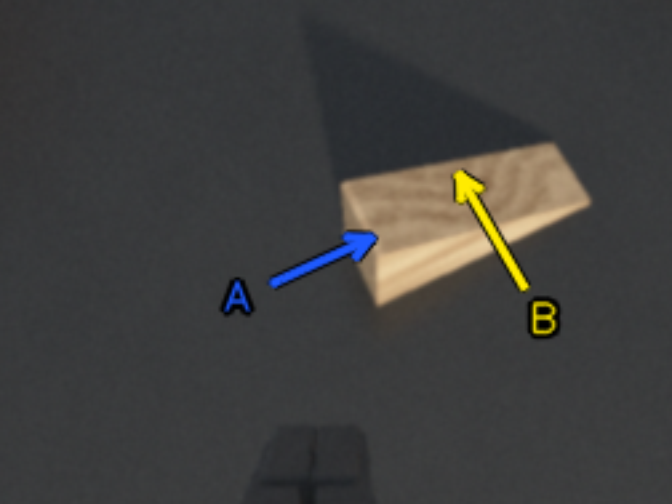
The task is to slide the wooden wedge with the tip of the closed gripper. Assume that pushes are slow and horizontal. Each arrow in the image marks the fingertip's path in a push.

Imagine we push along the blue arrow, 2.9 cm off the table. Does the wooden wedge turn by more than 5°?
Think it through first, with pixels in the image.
The push goes from [273, 282] to [371, 238].
In the image, it goes mostly right.
The center of mass is at [441, 219]. Projected to the push's height, it's at [443, 204].
The push's line passes through the center of mass.
Pushing right, through the center of mass, slides it with almost no turn.
Answer: No
